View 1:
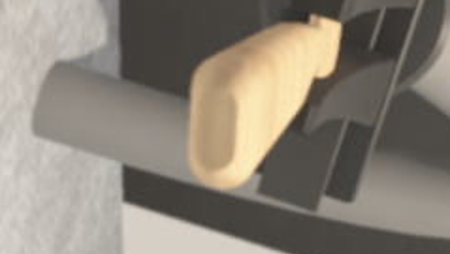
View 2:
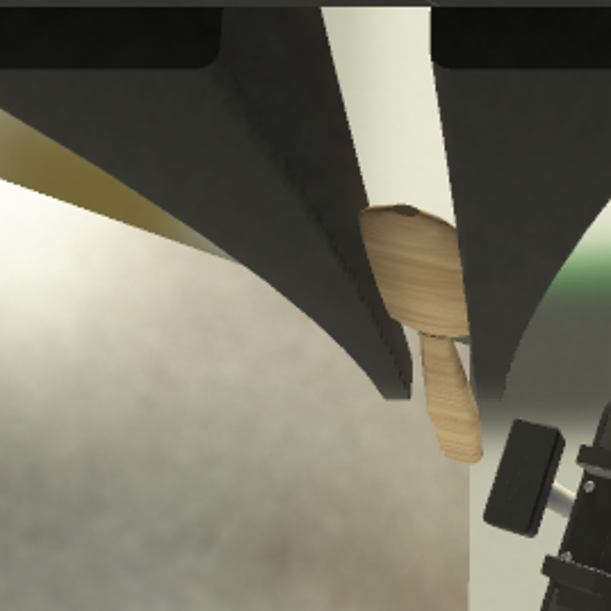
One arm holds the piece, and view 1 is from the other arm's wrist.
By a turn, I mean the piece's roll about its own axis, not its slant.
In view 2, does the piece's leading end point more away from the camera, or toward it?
Away

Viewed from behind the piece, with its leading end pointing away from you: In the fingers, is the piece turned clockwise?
Yes

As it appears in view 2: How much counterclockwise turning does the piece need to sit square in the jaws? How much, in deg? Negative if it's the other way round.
13
